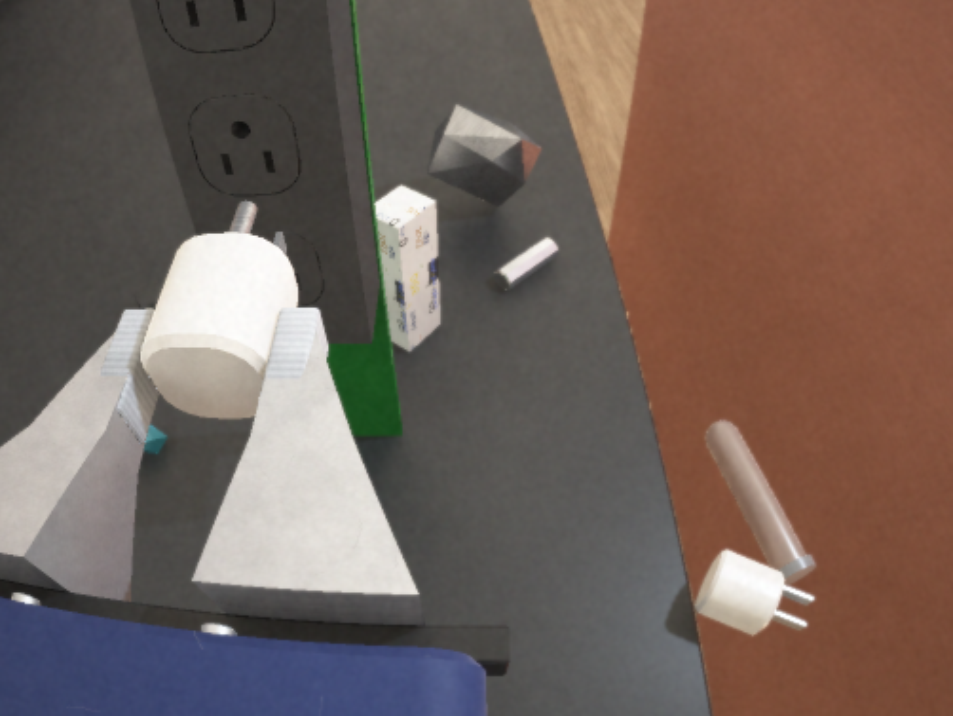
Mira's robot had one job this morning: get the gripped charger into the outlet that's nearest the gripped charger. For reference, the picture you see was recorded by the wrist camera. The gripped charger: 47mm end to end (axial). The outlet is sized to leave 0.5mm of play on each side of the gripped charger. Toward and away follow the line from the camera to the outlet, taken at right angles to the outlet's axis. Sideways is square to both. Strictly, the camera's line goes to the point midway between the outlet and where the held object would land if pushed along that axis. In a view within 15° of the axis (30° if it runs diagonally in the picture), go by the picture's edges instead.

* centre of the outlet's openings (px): (244, 147)
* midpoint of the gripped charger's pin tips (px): (253, 225)
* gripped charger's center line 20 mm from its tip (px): (235, 285)
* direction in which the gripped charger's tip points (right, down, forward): [-0.01, -0.78, 0.63]
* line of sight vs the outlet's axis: 35.7°
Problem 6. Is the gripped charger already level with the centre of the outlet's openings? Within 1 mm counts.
no
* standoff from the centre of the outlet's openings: 30.6 mm
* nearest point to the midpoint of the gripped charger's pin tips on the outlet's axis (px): (213, 214)
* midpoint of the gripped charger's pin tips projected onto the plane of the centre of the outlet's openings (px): (279, 157)
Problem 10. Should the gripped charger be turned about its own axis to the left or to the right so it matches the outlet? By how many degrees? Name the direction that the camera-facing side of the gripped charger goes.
0.0°
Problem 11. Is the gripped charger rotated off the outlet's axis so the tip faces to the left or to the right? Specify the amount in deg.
2.3° left
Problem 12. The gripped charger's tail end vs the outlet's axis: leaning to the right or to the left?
right
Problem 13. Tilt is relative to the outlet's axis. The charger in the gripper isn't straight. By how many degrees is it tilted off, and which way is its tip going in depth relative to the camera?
2.8°, tip toward the camera
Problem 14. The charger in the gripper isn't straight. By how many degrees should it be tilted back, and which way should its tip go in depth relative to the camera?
2.8°, tip away from the camera
